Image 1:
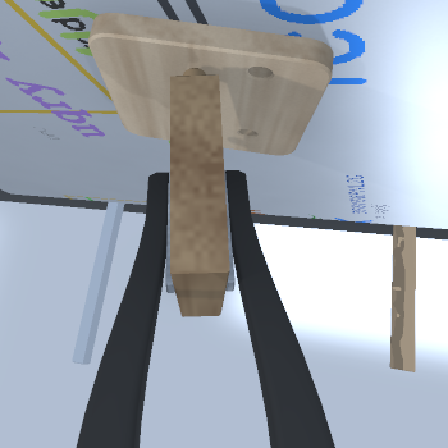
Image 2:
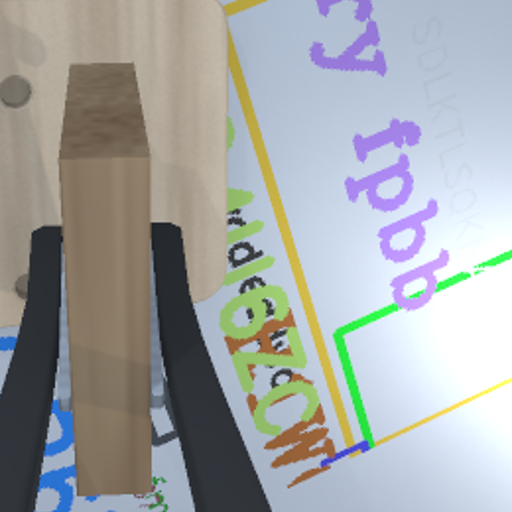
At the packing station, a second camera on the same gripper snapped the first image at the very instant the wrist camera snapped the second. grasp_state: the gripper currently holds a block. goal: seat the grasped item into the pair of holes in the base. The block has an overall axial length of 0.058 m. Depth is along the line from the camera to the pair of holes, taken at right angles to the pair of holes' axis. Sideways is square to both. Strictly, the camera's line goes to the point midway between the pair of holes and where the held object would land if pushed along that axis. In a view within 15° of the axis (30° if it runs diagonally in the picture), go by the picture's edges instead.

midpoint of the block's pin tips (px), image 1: (195,115)
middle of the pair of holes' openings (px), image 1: (252,107)
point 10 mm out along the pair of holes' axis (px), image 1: (249,135)
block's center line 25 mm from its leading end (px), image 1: (197,186)
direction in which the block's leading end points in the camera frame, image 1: [-0.04, -0.88, 0.46]
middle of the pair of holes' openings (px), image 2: (23,194)
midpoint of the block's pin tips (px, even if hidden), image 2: (105,191)
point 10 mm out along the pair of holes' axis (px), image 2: (27,207)
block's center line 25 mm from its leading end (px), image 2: (107,244)
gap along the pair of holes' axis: 0.54 cm
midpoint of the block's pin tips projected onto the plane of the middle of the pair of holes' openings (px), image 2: (101,184)
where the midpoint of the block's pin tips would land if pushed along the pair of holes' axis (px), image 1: (198,100)
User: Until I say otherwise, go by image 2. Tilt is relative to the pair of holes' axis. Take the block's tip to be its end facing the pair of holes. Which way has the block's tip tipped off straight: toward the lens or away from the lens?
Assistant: Toward the lens, by 3°.
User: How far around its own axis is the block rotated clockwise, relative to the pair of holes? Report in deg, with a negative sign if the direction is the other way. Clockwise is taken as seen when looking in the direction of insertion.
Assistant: 0
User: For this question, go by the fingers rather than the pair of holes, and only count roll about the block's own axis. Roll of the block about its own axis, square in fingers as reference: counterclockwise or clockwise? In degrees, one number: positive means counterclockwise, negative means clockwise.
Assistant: 0
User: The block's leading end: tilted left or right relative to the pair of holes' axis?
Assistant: right
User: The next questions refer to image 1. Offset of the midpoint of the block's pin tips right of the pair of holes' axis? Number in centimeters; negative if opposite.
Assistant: -1.82
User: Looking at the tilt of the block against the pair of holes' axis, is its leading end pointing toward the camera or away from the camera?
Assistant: away
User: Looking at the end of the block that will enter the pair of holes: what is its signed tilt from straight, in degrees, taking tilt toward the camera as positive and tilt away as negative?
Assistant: -8°
